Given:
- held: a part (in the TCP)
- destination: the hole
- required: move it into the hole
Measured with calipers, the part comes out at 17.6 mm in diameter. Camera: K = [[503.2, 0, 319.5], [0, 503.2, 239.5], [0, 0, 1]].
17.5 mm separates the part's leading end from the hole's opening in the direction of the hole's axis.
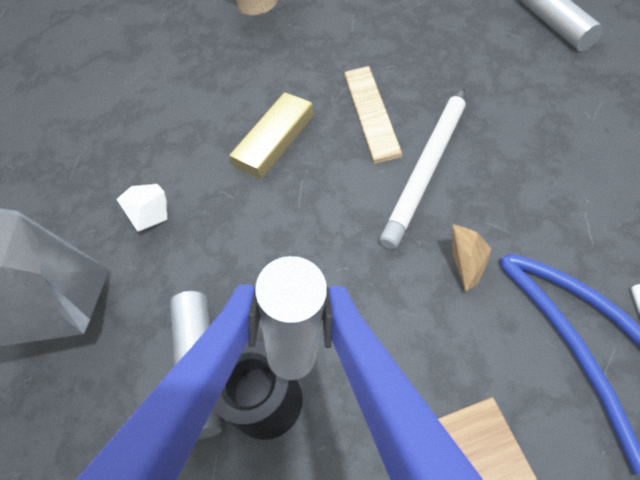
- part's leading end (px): (291, 355)
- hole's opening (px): (247, 380)
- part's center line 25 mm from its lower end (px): (291, 335)
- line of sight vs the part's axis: 15°
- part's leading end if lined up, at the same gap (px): (235, 367)
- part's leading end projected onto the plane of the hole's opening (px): (299, 369)
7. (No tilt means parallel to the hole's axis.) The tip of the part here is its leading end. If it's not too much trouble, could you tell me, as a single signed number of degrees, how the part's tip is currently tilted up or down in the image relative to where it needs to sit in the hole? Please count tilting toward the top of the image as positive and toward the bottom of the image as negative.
+3°
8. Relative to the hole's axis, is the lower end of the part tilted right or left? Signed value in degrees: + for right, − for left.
-10
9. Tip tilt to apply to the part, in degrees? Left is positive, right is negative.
-10°
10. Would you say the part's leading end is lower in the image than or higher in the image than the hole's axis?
higher
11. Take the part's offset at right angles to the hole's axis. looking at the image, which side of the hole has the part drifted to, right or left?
right
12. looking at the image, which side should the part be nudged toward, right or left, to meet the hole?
left
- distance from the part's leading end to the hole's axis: 0.0211 m
